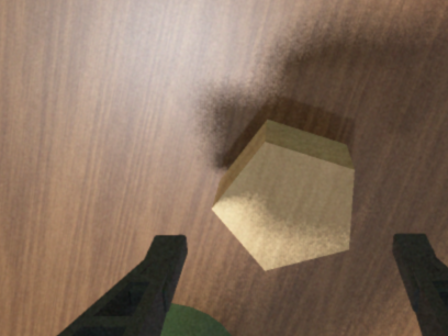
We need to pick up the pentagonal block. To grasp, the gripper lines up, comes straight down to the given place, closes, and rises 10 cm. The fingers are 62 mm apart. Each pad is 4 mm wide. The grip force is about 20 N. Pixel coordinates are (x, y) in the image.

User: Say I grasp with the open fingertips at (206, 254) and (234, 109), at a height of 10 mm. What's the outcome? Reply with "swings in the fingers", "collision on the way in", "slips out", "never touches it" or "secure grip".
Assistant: slips out
